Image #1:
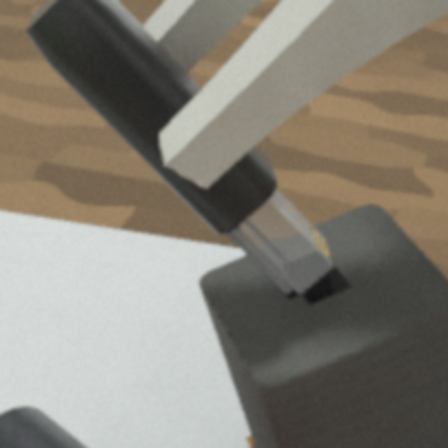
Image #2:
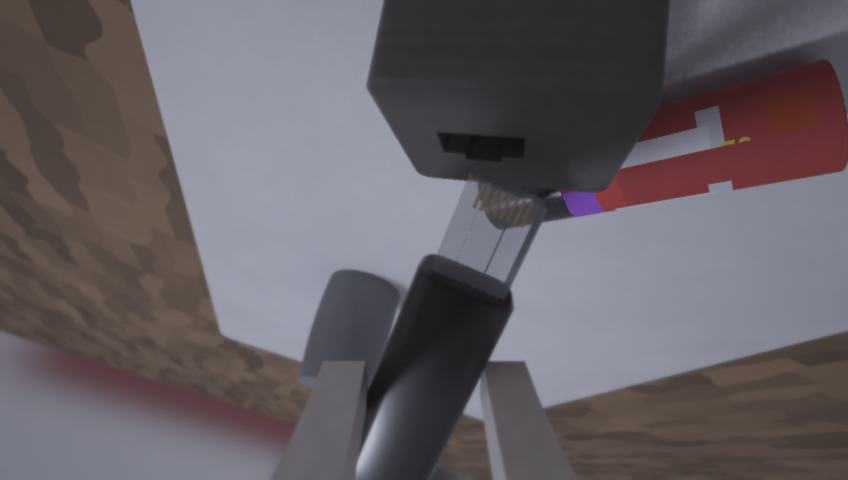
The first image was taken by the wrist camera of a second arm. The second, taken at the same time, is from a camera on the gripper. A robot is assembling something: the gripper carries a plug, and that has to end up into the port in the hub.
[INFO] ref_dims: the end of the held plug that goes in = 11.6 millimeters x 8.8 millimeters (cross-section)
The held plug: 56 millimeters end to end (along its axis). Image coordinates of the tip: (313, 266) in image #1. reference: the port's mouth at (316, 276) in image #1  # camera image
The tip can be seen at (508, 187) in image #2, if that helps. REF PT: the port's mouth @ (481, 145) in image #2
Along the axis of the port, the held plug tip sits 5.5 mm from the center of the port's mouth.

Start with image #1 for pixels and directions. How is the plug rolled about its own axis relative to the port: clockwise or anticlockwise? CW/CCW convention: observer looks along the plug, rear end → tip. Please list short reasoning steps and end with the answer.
Across its tip, its midline runs from (291, 284) to (335, 248)
Matched to the port, that would run from (292, 286) to (334, 246)
So it's rolled about 10° clockwise
Answer: clockwise
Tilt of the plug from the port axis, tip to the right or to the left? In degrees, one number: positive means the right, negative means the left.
27
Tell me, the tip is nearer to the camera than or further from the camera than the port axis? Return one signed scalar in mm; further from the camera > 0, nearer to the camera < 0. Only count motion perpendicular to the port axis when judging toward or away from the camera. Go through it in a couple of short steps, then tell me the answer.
Image #1: tip at (313, 266), port at (316, 276)
Image #2: tip at (508, 187), port at (481, 145)
Let g be the gap along the axis, d the offset away from image #1's camera, and s the offset to the right in image #1
s ≈ 0.0 mm
In image #1 it looks 1.5 mm out along the axis: 0.8 g + 0.61 d = 1.5
In image #2 it looks 4.7 mm across the axis (right is positive): -1.0 d + 0.1 s = 4.7
Solving: g = 5.5 mm, d = -4.7 mm
Answer: -4.7
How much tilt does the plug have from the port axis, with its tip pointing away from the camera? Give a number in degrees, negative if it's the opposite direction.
-13
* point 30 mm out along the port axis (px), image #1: (272, 116)
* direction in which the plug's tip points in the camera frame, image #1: [0.70, 0.66, 0.27]
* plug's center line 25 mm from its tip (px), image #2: (443, 332)
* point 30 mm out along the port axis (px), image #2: (449, 356)
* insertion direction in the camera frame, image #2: [0.16, -0.97, 0.17]
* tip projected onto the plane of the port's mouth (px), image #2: (513, 151)
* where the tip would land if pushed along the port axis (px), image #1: (320, 294)
